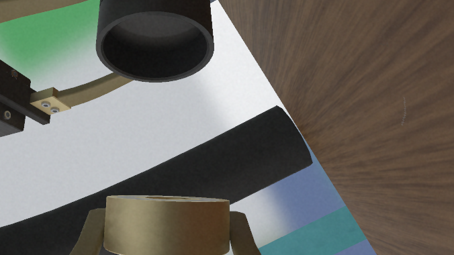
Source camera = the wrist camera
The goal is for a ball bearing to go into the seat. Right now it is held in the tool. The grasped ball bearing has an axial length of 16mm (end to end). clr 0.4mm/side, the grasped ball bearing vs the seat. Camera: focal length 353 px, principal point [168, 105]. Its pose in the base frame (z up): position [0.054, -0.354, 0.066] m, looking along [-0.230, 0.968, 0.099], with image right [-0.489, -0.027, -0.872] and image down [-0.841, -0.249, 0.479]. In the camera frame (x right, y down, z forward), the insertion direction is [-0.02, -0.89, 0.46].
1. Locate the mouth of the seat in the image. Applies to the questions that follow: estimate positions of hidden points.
[155, 52]
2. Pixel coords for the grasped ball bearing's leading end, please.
[168, 198]
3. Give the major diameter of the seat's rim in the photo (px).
104 px
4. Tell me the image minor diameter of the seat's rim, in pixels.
62 px
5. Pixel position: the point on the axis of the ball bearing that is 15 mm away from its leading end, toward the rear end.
[166, 244]
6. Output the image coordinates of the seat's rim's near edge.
[154, 16]
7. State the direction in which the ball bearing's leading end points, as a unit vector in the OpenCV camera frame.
[0.03, -0.98, 0.21]
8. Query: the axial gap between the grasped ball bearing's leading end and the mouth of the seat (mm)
59.0 mm
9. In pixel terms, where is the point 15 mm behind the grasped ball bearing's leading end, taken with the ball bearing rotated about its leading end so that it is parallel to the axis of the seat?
[168, 244]
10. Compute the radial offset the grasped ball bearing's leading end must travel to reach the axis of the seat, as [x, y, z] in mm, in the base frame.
[4.4, -3.0, 2.4]
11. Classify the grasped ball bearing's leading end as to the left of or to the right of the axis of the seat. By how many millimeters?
right, 4.3 mm
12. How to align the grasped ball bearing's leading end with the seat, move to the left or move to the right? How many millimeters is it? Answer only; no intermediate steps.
left, 4.3 mm
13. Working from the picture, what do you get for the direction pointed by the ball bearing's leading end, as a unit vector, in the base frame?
[0.76, 0.45, -0.47]
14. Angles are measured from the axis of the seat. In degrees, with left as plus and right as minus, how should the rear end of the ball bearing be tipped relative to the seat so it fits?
-3°
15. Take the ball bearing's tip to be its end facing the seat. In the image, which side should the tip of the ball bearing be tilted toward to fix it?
Left
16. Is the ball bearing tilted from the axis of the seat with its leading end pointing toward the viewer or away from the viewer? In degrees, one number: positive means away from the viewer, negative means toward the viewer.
-15
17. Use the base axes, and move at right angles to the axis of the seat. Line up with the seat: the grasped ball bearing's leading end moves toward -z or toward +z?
+z
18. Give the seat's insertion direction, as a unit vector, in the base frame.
[0.65, 0.67, -0.36]
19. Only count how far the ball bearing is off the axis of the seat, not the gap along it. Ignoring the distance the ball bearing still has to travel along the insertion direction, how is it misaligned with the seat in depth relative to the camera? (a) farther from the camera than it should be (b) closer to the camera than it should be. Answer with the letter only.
a
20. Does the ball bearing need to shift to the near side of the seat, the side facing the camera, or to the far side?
near
